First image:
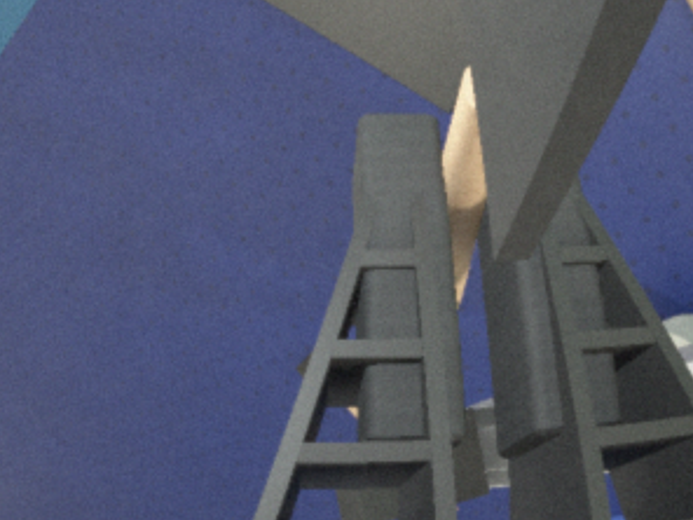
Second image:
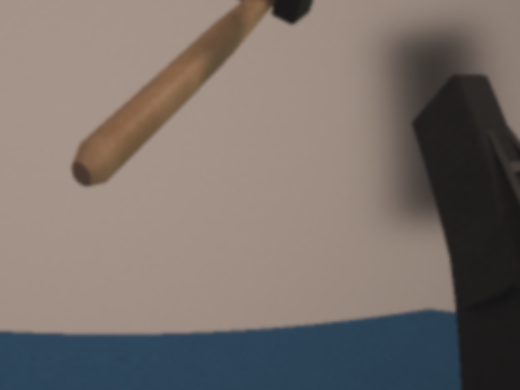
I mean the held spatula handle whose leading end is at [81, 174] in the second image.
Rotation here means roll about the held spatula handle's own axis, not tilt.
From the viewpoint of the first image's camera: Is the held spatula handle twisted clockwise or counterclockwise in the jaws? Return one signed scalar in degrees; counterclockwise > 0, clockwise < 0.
0.2
